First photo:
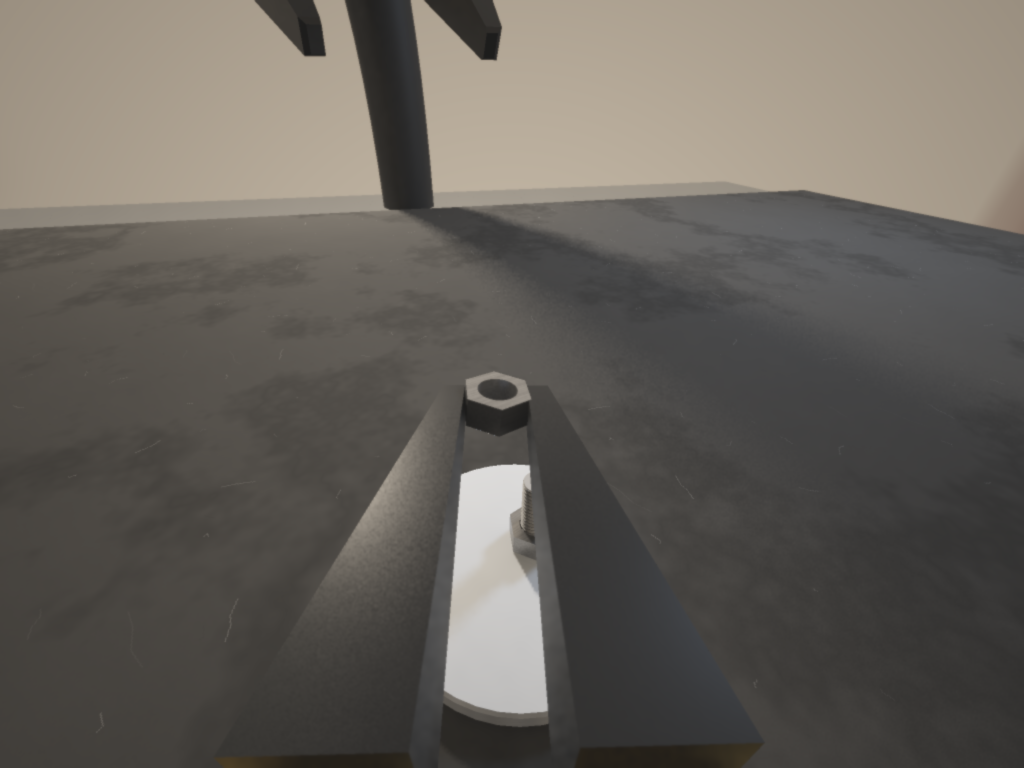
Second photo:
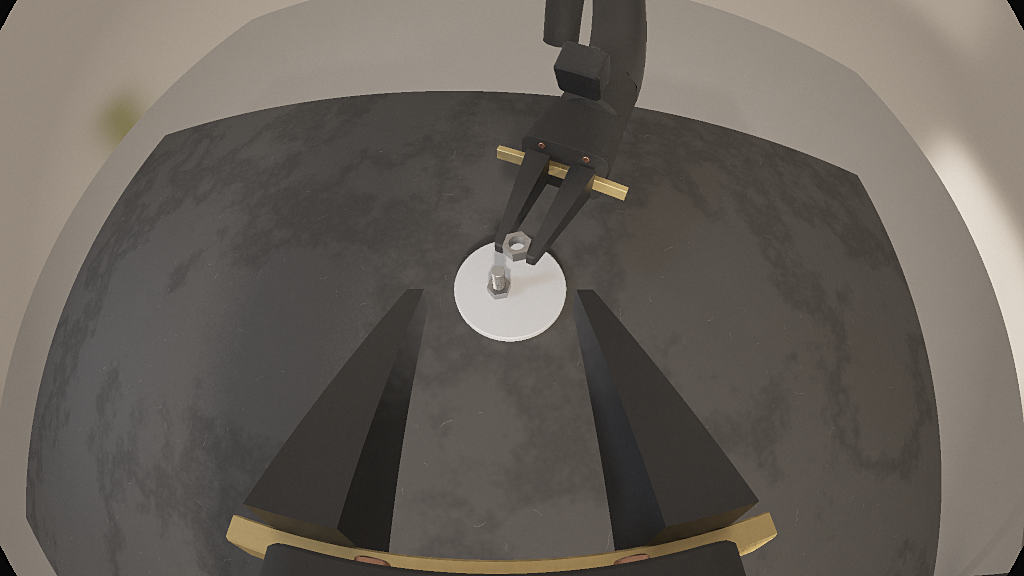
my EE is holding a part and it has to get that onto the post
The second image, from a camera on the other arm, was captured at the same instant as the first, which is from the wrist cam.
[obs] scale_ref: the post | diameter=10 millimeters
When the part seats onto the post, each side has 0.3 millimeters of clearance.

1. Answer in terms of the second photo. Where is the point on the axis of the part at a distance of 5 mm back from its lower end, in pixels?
(517, 245)
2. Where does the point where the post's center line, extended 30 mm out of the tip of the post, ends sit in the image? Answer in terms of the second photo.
(496, 246)
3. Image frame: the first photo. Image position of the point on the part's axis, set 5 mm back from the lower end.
(496, 400)
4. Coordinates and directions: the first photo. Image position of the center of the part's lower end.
(495, 416)
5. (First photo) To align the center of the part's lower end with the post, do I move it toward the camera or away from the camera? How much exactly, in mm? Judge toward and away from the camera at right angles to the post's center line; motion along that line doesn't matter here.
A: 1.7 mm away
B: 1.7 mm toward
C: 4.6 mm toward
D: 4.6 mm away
D
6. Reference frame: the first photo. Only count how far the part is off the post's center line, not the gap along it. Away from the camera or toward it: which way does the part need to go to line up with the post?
away
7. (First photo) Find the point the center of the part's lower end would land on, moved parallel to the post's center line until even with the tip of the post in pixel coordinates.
(494, 490)
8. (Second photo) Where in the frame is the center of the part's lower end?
(517, 250)
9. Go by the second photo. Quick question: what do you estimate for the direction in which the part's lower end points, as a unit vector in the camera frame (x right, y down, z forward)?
[0.10, 0.46, 0.88]
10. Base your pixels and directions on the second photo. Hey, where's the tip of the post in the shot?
(497, 270)
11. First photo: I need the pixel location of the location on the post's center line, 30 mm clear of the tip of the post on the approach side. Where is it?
(545, 405)
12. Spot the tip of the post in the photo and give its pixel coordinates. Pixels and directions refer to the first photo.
(538, 481)
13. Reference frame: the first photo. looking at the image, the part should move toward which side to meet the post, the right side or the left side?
the right side
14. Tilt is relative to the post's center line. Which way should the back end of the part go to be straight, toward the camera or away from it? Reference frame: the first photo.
Toward the camera, by 3.5°.
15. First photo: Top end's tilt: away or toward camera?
away
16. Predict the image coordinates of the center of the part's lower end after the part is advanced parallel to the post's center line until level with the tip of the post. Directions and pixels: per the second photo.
(517, 273)
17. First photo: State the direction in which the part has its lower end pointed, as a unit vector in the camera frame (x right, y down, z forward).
[-0.10, 0.85, 0.51]
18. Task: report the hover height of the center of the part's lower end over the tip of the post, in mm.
29.3 mm
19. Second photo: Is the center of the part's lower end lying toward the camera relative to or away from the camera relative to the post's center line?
Toward
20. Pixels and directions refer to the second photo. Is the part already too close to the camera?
Yes
